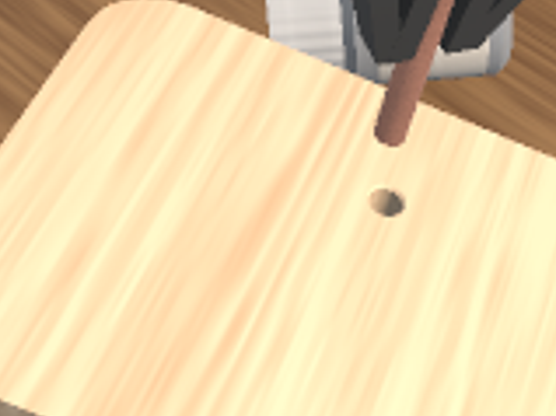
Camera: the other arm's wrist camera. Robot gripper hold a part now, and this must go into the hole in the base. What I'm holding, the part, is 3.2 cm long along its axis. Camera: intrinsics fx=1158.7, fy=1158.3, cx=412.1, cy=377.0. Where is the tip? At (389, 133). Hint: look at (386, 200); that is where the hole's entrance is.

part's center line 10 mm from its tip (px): (407, 80)
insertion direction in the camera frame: [-0.24, 0.49, 0.84]
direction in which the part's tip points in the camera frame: [-0.24, 0.50, 0.83]
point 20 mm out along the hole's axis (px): (422, 102)
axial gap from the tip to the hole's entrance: 11.2 mm
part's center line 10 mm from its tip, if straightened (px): (407, 80)
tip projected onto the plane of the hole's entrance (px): (371, 187)

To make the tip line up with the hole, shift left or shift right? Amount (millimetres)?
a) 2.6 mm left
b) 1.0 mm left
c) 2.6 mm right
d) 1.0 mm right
c

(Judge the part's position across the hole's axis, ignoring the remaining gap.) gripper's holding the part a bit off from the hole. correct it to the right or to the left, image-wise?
to the right
